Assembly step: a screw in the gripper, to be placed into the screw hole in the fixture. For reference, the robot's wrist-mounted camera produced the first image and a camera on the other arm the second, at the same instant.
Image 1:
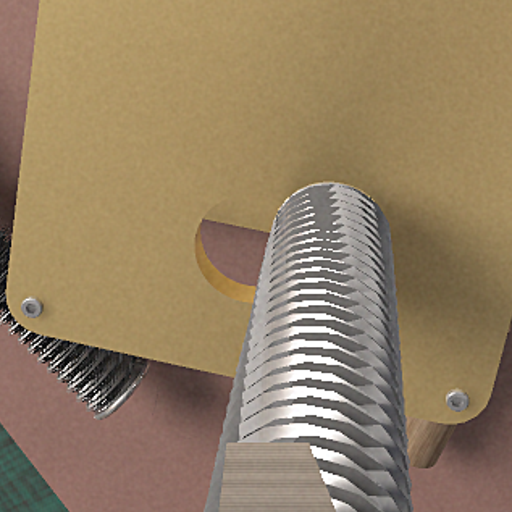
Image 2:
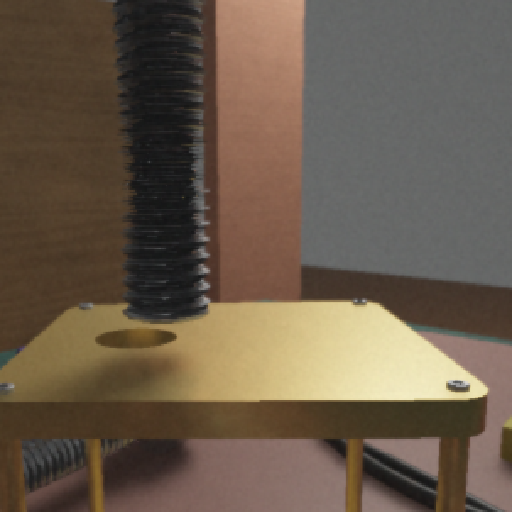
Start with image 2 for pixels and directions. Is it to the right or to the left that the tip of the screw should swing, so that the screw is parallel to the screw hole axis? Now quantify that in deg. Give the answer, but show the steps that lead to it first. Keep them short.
Tip at (166, 314)
50 mm back along its center line: (160, 81)
If it were straight, that would be at (159, 81)
The difference has a component of 0.9 px to the right
At about 4.76 px/mm, that's 0.9 / 4.76 = 0.2 mm
Its tail end leans asin(0.2 / 50) = 0° that way
Answer: 0 degrees
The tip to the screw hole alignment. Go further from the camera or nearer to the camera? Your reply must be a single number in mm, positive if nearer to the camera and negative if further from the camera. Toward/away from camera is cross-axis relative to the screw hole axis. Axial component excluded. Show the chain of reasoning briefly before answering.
Image 2: tip at (166, 314), screw hole at (135, 337)
Image 1: tip at (330, 236), screw hole at (251, 249)
Let g be the gap along the axis, d the offset away from image 2's camera, and s the offset to the right in image 2
s ≈ 7.3 mm
In image 2 it looks 4.9 mm out along the axis: 0.97 g + 0.24 d - 0.01 s = 4.9
In image 1 it looks 11.9 mm across the axis (right is positive): -0.98 d - 0.19 s = 11.9
Solving: g = 8.5 mm, d = -13.6 mm
Answer: -13.6
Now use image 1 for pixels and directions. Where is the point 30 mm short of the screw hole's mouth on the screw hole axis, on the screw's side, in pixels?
(230, 326)
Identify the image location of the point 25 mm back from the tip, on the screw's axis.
(325, 300)
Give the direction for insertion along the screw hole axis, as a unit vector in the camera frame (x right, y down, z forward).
[0.15, -0.25, 0.96]
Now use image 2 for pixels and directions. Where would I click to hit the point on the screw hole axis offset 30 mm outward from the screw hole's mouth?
(131, 215)
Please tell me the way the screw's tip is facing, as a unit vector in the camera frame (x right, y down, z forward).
[0.02, 0.98, 0.19]
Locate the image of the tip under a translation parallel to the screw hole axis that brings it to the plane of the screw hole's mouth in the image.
(167, 350)
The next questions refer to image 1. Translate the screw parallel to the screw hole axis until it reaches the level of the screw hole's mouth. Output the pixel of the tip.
(331, 218)
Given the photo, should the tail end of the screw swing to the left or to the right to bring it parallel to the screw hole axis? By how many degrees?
0 degrees
